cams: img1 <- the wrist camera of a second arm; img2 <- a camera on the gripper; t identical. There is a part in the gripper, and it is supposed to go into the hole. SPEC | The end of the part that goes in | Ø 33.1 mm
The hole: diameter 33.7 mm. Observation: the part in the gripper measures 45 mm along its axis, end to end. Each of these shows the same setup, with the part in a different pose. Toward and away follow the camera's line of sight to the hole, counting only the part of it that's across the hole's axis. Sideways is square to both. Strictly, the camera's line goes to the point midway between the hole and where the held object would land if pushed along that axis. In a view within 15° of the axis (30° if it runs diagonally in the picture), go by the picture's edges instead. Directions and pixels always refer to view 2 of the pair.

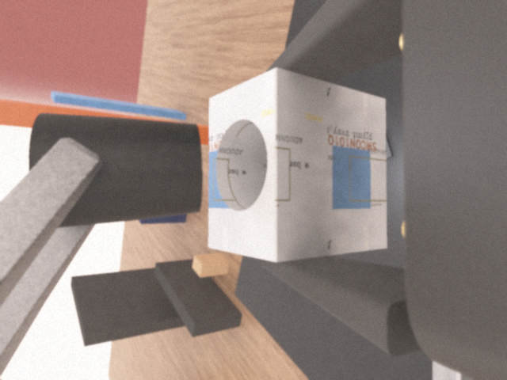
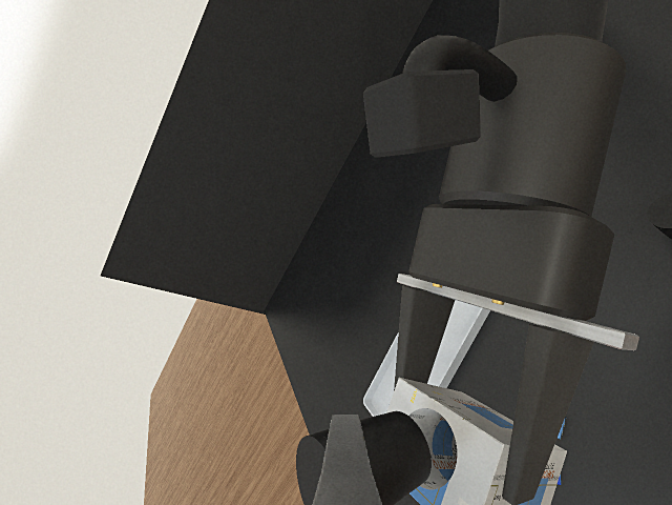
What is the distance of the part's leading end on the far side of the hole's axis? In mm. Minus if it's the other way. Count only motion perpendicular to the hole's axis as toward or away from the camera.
-2
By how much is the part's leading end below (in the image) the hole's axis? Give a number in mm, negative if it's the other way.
1
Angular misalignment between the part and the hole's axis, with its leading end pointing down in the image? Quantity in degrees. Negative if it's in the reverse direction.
-20
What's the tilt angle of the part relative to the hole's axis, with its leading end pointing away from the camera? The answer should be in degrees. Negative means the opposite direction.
-8
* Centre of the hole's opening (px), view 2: (426, 446)
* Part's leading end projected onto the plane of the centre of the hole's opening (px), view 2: (429, 448)

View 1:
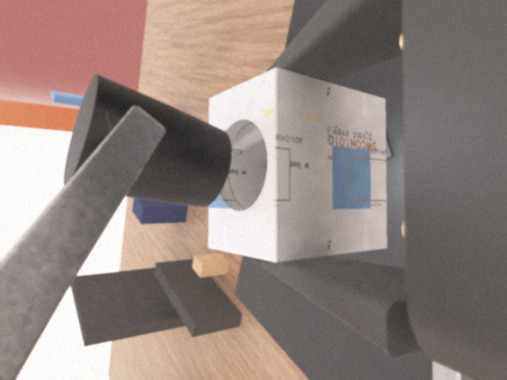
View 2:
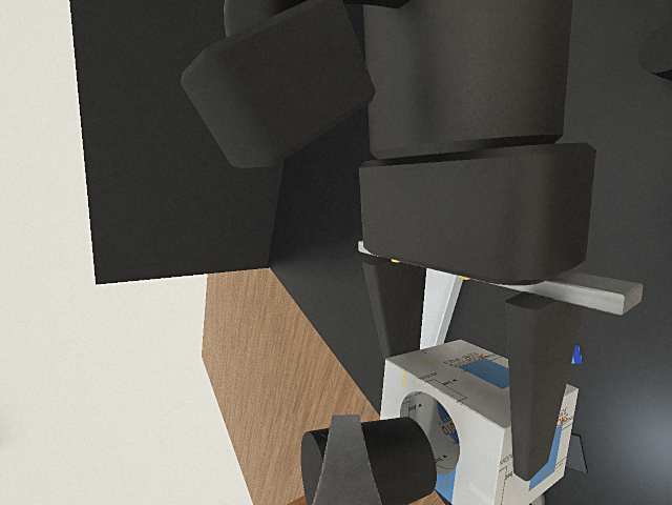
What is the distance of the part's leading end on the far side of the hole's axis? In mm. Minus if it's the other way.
5
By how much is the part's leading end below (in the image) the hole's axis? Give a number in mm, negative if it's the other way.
6
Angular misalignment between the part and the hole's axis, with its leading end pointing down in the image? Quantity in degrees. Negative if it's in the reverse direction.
8
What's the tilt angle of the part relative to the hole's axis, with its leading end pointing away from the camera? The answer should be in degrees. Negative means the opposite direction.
-9
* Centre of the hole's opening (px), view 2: (427, 431)
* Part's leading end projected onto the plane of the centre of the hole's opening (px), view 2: (427, 448)

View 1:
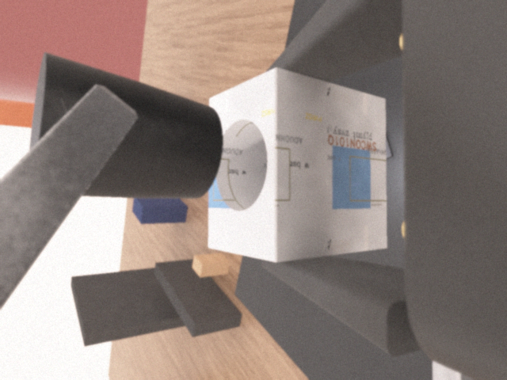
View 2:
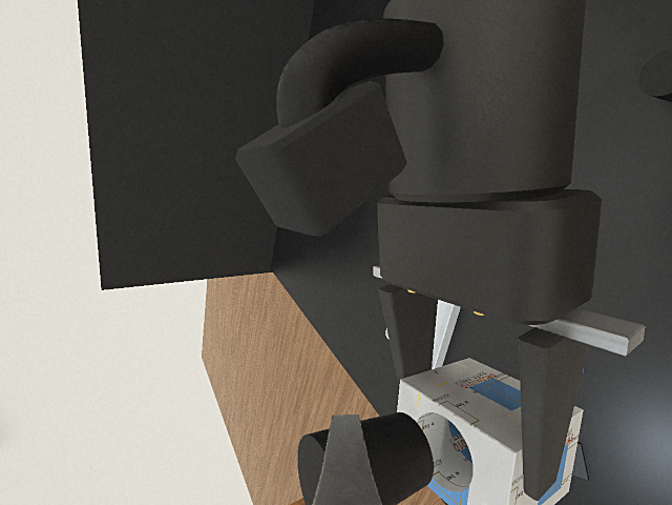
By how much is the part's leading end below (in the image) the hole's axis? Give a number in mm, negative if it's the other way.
-6
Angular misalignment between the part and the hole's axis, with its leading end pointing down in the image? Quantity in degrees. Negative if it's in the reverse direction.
2
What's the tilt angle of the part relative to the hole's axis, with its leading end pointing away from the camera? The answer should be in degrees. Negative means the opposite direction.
-4
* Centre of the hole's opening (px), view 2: (441, 450)
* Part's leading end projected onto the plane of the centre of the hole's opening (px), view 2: (438, 434)

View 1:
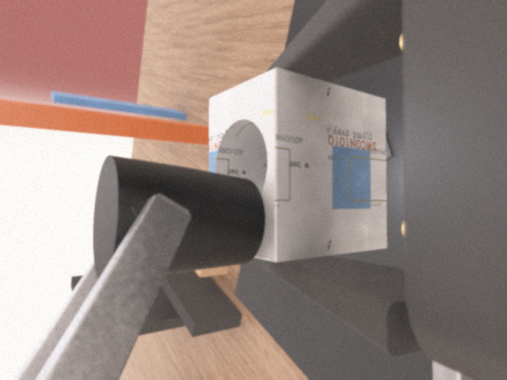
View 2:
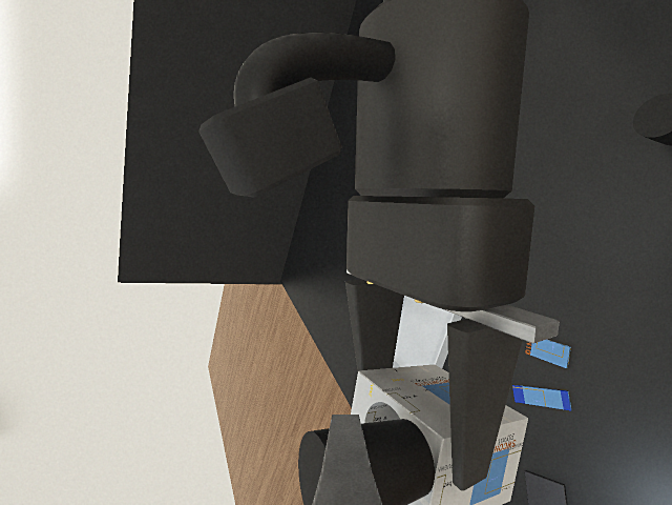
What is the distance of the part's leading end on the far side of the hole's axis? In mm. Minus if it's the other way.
-19
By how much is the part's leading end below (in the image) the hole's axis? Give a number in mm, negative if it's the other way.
9
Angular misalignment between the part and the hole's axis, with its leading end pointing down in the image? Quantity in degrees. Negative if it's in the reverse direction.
-1
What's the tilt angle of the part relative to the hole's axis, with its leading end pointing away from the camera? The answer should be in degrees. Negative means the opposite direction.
-5
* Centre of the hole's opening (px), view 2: (384, 439)
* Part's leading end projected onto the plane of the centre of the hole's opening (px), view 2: (414, 454)

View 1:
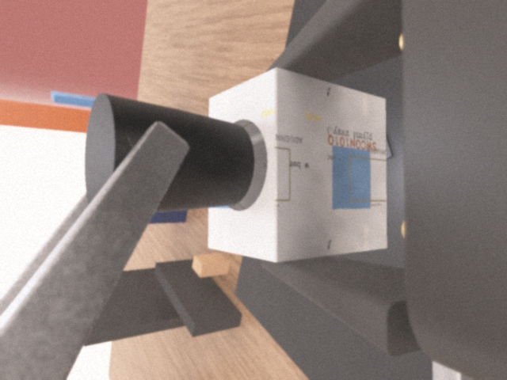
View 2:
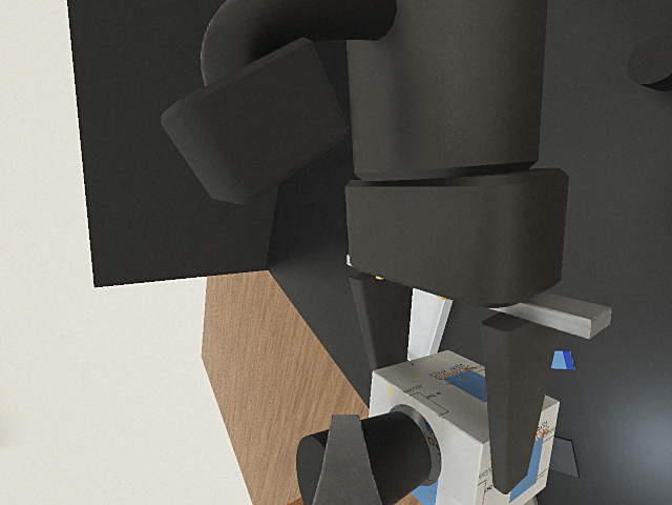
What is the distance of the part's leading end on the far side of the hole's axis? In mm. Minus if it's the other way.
0
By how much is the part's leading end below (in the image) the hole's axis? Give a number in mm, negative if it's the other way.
0
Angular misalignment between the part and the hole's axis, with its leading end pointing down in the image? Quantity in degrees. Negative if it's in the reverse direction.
0
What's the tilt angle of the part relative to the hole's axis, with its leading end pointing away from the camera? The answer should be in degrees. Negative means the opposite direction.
0
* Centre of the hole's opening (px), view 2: (411, 443)
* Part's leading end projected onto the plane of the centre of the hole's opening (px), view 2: (411, 443)

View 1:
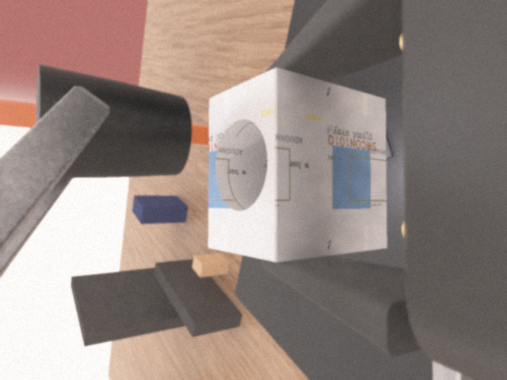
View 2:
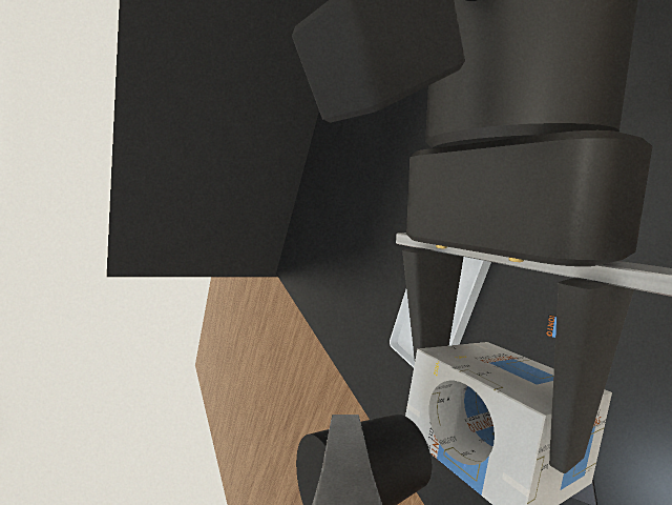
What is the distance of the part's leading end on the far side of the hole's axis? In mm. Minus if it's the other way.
20
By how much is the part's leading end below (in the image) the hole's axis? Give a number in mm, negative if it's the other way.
5
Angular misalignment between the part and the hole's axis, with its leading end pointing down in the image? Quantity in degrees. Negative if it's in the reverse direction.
-3
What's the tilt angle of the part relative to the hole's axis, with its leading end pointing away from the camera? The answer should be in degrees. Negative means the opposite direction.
-2
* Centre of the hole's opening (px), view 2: (458, 421)
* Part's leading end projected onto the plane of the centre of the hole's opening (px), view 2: (432, 442)
